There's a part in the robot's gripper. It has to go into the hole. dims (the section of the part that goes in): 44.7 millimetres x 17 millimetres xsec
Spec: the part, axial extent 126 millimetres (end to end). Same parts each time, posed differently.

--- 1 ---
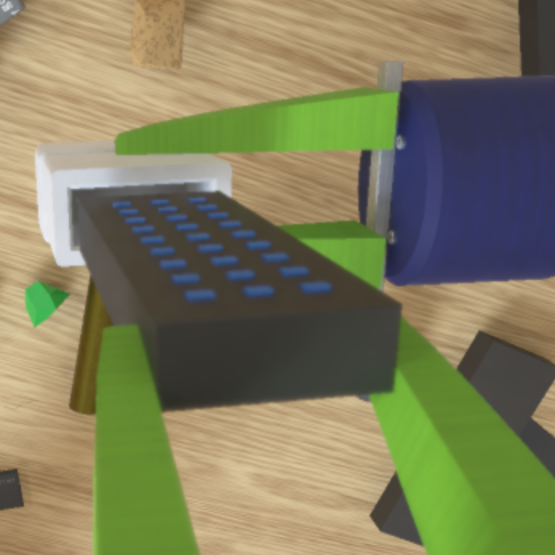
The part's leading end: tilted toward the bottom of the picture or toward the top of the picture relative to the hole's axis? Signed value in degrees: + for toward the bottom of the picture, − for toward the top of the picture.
0.0

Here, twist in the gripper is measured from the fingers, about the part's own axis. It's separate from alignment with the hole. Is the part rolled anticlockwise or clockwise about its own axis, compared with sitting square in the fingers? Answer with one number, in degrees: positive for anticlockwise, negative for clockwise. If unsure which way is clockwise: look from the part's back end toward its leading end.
0.0

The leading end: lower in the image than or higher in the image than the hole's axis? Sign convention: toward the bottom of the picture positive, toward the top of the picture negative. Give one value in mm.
0

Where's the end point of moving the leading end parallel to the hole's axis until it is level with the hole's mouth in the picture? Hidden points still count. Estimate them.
(143, 214)

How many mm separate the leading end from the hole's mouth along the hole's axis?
Hard to tell from nearly end-on: probably 7 to 36 mm. A side view would settle it.

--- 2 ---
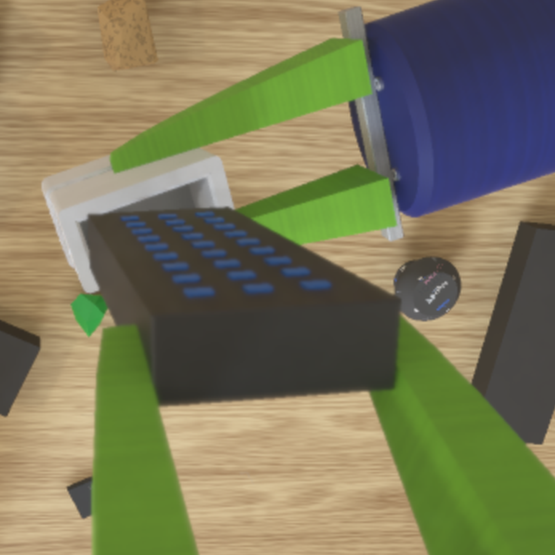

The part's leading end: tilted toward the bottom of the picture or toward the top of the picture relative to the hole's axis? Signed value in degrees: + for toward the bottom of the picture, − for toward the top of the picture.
2.8

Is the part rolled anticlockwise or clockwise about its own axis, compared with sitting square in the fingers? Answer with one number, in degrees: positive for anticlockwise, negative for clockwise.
0.0

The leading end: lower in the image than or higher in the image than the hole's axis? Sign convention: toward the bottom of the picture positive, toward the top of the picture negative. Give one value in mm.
-2

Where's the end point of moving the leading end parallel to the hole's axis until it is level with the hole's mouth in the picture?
(144, 221)

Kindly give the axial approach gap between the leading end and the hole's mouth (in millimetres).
25
